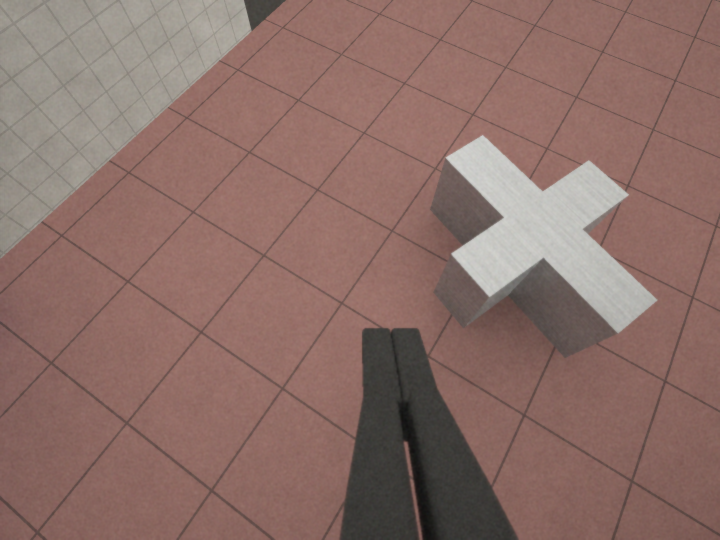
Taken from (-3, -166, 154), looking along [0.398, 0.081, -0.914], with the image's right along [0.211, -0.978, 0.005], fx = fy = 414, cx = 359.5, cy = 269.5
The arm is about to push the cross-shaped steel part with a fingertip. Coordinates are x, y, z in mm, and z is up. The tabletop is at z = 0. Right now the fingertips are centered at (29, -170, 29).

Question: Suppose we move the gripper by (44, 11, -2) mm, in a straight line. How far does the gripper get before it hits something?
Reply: All the way

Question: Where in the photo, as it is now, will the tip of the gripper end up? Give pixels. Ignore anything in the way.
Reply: (381, 221)

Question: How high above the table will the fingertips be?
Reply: 27 mm

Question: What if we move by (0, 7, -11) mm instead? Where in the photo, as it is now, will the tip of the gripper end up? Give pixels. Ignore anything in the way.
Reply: (367, 348)

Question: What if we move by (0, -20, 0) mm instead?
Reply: (456, 358)

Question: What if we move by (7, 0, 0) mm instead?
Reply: (394, 323)

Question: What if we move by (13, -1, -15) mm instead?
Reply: (395, 319)

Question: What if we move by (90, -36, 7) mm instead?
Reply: (531, 126)
